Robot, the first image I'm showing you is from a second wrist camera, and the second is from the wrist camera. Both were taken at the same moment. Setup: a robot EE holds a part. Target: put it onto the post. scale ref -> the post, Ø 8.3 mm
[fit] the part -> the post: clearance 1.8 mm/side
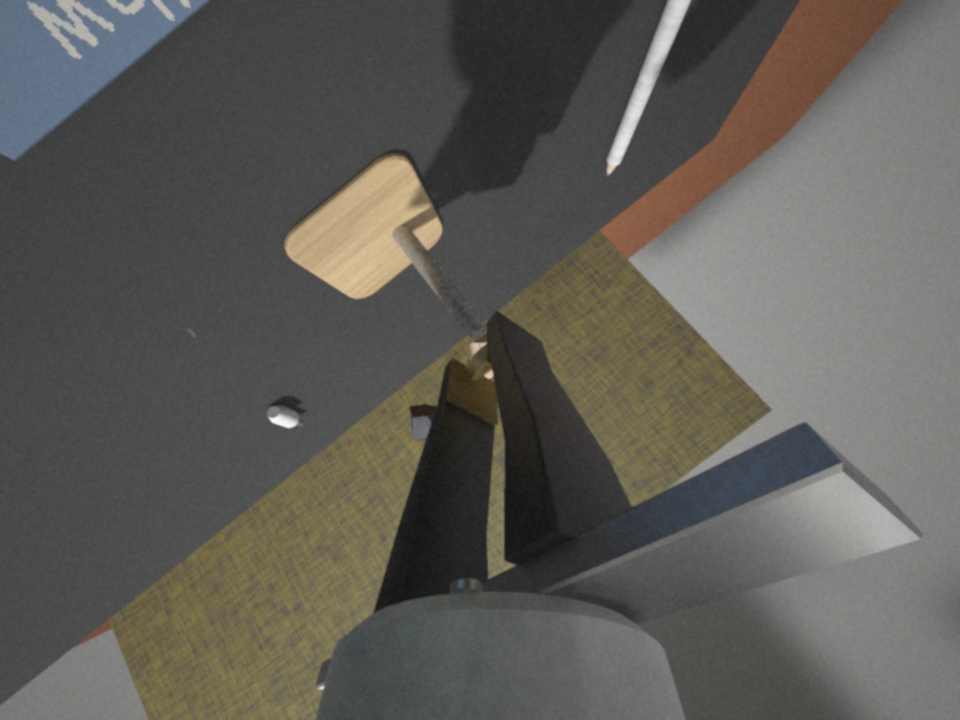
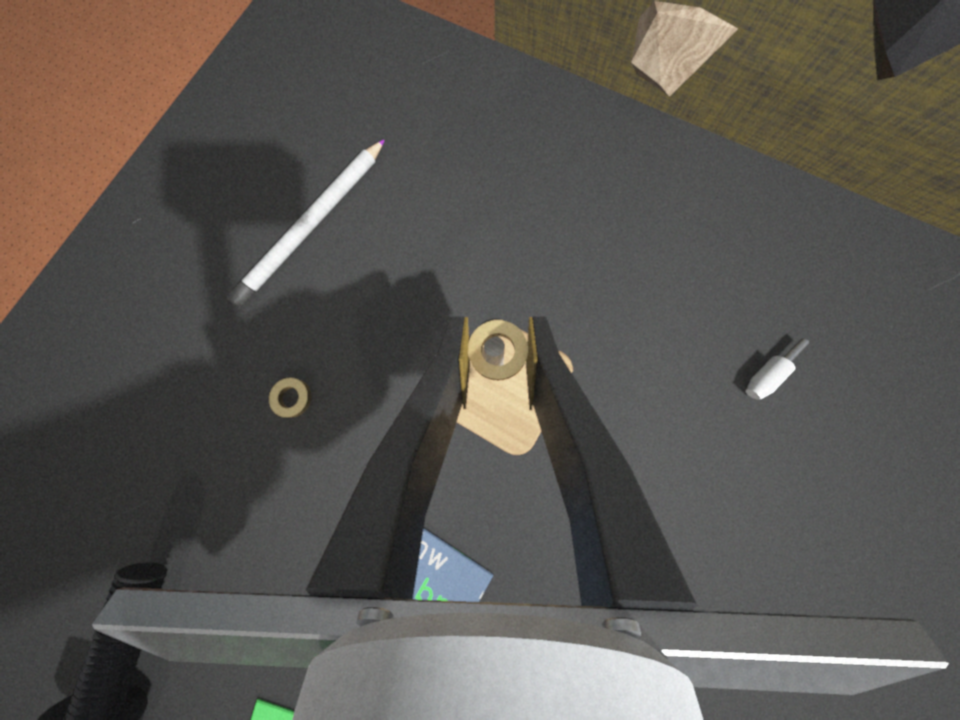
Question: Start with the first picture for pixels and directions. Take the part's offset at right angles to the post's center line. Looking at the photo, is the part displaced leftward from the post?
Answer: Yes
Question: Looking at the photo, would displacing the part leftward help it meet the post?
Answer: No
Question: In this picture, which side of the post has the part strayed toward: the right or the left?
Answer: It has strayed toward the left.
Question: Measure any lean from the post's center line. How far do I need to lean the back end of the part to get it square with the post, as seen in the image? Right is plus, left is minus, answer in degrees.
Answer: -2°
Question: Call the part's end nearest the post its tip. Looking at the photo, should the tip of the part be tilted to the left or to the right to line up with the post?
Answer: To the right.
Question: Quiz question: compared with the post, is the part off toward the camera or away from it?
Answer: Toward it
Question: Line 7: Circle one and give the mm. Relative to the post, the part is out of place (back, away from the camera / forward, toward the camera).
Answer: Forward, toward the camera, 3 mm
